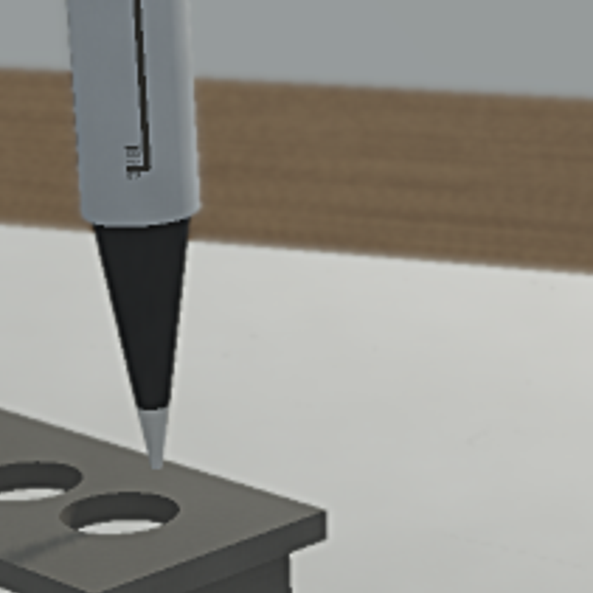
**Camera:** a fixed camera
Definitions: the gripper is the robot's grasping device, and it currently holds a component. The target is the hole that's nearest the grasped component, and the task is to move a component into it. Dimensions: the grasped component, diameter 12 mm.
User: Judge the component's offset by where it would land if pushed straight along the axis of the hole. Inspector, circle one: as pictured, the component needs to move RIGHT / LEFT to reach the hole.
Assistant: Left

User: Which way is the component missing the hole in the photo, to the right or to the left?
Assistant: It's missing it to the right.

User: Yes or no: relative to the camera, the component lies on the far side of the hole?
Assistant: Yes

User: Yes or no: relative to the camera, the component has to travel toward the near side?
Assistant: Yes
